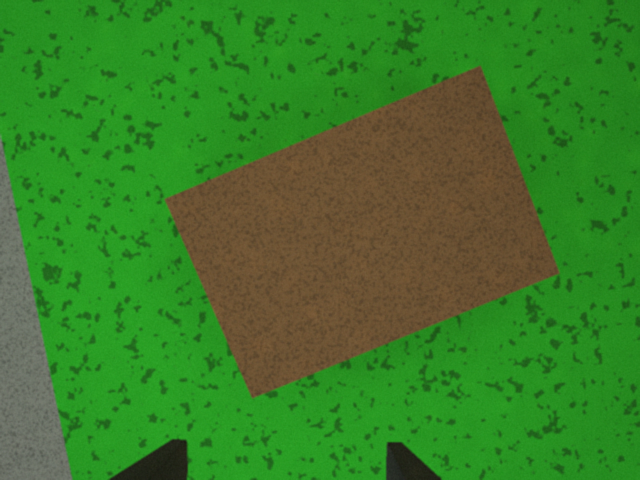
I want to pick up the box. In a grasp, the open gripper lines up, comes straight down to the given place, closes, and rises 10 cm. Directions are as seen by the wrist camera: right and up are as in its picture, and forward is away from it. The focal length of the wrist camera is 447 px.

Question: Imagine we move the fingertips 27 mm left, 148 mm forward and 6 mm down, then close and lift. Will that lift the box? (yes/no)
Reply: no
